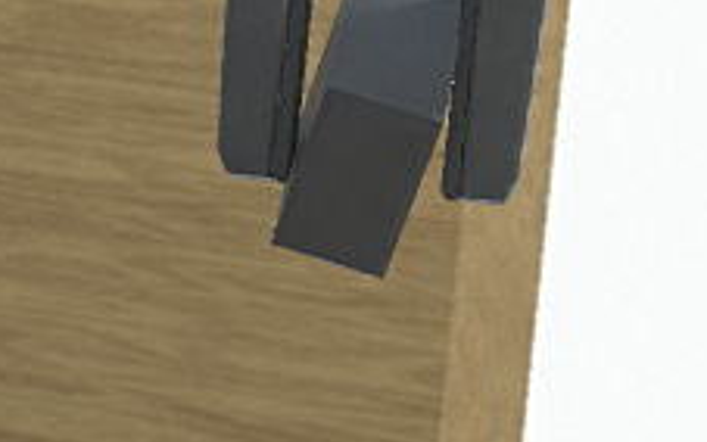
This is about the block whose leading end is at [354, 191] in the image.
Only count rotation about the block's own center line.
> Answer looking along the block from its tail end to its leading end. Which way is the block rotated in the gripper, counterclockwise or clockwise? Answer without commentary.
Counterclockwise

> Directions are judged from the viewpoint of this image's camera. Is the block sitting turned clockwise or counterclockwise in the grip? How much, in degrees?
14° clockwise
